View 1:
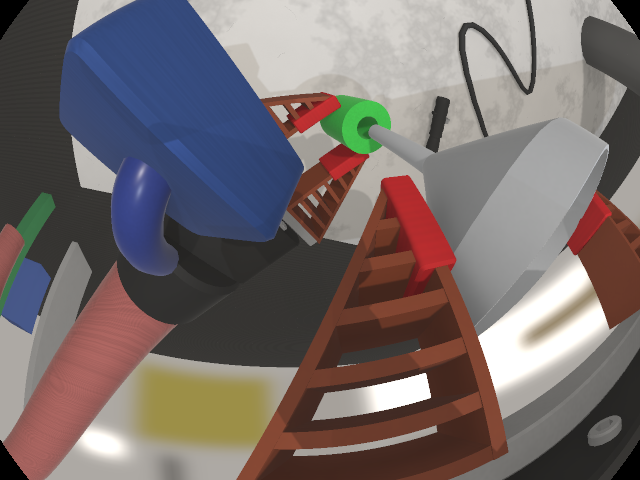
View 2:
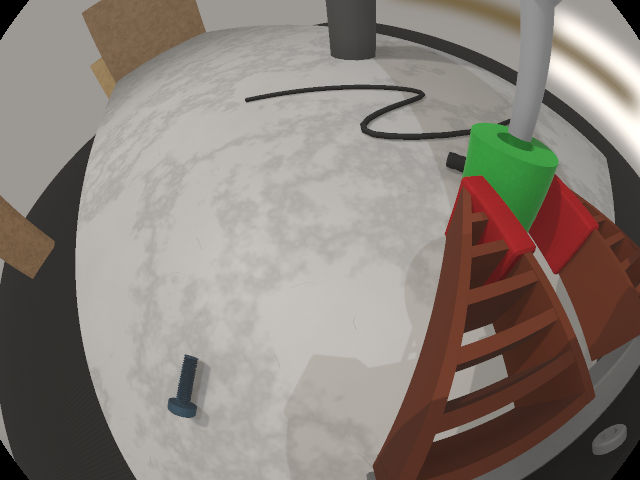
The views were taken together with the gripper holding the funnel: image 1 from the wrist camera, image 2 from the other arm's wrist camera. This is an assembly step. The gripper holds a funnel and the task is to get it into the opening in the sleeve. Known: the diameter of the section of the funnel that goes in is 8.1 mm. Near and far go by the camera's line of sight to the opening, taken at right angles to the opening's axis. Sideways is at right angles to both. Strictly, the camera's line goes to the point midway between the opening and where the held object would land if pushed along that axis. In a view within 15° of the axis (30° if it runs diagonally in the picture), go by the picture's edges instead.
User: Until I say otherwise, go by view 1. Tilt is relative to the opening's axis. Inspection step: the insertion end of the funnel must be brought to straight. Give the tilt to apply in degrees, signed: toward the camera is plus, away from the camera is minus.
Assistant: -1.5°
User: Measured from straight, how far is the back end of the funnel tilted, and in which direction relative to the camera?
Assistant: 1.5°, away from the camera
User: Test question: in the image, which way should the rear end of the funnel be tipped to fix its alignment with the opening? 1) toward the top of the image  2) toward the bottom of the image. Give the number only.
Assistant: 1
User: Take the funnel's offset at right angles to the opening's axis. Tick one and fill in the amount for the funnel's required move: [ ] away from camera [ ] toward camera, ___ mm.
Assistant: Toward camera, 4 mm
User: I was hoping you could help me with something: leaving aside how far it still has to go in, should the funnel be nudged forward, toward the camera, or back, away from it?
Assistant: forward
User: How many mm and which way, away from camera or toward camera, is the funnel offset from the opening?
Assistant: 4 mm away from the camera.
